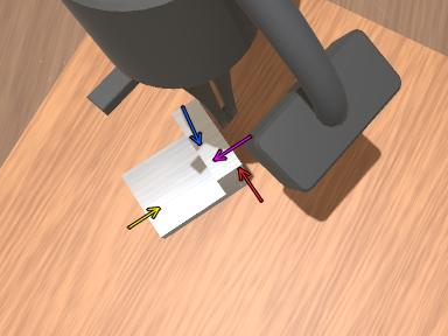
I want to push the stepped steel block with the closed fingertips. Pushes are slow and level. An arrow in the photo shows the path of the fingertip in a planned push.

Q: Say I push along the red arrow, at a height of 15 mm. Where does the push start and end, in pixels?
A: From [261, 200] to [239, 169]

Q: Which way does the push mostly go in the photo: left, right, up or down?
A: up

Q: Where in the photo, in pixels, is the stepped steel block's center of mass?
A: [198, 164]

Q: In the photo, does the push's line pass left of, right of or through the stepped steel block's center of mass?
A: Right of it

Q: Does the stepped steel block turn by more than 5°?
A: Yes
